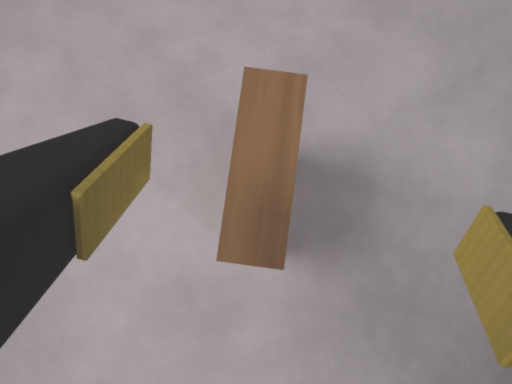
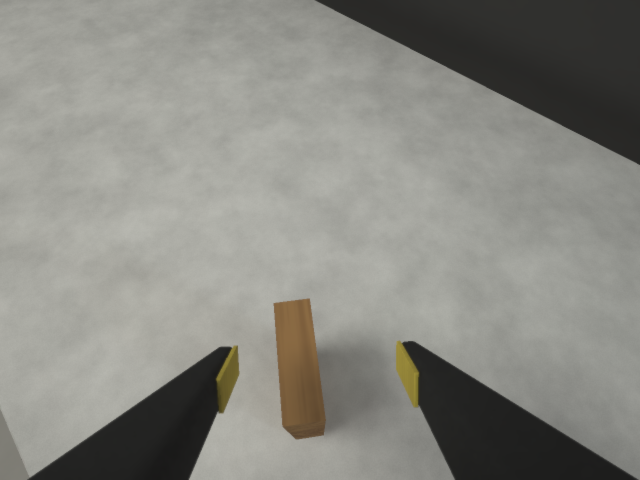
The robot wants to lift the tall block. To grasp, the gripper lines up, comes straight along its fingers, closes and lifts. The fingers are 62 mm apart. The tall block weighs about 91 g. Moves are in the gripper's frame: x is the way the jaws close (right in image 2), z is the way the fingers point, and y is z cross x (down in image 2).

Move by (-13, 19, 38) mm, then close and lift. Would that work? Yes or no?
No

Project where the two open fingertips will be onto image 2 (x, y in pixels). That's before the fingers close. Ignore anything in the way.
(230, 360) and (353, 357)
